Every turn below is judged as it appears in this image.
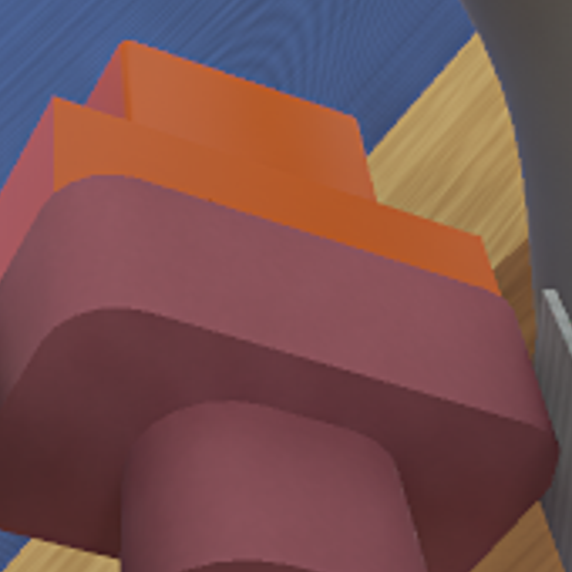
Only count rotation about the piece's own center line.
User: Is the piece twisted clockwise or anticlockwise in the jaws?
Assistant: Clockwise
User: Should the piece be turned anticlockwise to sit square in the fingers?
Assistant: Yes
